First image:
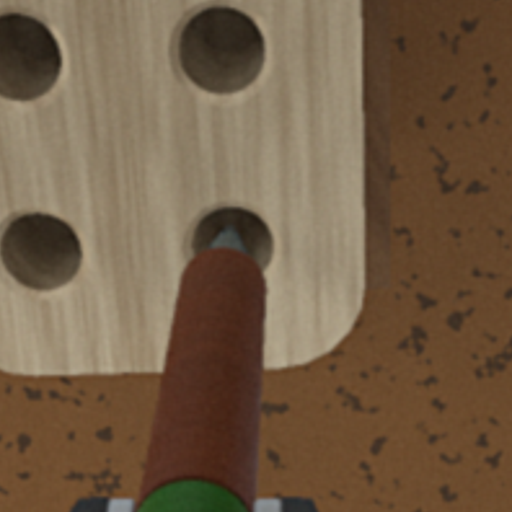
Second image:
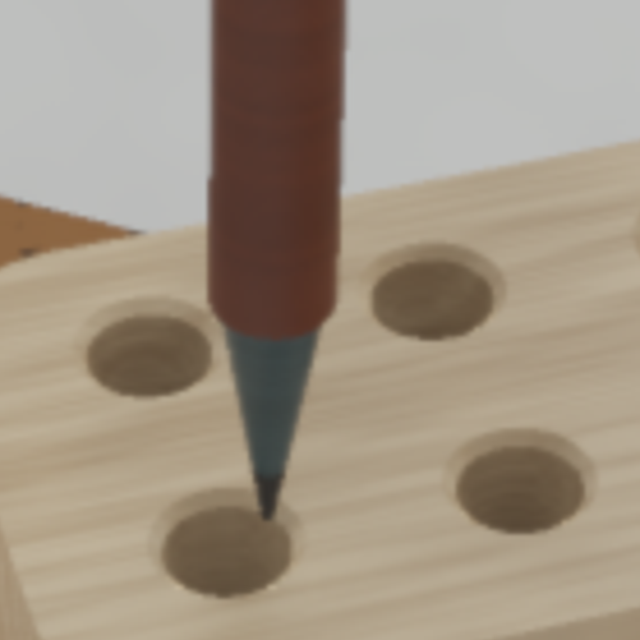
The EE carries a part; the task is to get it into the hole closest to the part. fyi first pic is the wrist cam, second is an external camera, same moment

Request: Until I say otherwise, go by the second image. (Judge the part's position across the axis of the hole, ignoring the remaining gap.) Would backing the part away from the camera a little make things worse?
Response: Yes
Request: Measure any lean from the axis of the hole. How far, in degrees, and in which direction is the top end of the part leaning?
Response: 3° to the right
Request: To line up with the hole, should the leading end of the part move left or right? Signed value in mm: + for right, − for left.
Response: -3.6
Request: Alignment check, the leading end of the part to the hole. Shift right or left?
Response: Left
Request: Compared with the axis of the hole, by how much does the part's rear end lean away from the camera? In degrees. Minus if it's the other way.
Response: 1
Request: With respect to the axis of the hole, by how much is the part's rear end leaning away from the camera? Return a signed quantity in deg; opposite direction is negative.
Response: 1
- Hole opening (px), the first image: x=232, y=249
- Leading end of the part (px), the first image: x=230, y=228
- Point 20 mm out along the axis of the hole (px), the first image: x=227, y=305
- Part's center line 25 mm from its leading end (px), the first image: x=222, y=290
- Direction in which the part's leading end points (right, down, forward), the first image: [0.00, -0.48, 0.88]
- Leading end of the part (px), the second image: x=267, y=516
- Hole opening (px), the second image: x=226, y=542
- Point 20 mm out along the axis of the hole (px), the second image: x=218, y=368
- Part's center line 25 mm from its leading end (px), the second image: x=272, y=293
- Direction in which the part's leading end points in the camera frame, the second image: [-0.10, 0.73, 0.68]
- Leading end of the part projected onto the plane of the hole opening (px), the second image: x=268, y=533
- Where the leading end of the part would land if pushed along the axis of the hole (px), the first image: x=230, y=223
